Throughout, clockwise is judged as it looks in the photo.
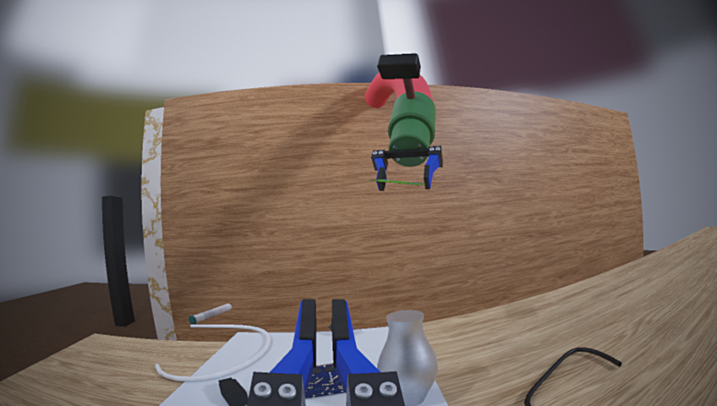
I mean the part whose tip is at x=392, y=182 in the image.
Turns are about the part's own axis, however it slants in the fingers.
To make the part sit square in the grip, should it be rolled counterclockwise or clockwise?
counterclockwise
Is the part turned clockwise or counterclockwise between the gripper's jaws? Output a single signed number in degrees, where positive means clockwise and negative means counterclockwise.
8
